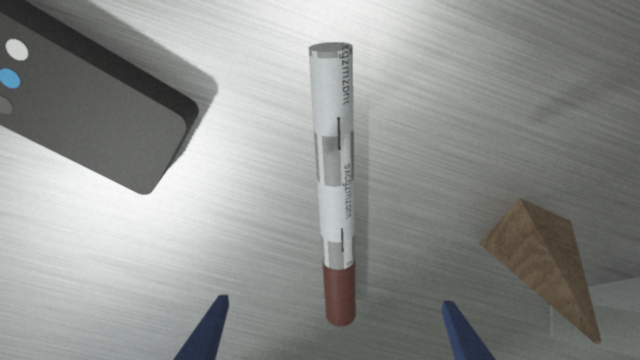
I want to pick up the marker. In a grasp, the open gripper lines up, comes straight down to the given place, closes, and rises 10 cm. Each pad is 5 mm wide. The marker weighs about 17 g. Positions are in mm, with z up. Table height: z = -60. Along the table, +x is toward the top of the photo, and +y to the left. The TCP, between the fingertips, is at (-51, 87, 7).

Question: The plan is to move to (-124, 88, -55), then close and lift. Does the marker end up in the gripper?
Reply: Yes

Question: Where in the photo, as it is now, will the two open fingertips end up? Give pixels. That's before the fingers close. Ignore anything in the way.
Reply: (268, 305) and (391, 308)

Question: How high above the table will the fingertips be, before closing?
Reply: 5 mm

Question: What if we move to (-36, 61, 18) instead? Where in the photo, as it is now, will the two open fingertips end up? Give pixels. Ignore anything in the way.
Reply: (307, 290) and (555, 297)

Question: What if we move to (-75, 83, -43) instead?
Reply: (267, 250) and (415, 254)

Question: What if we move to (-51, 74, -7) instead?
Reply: (274, 267) and (469, 272)

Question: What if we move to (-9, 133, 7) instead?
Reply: (33, 183) and (288, 189)

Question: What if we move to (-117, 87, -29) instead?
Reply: (261, 338) and (401, 342)
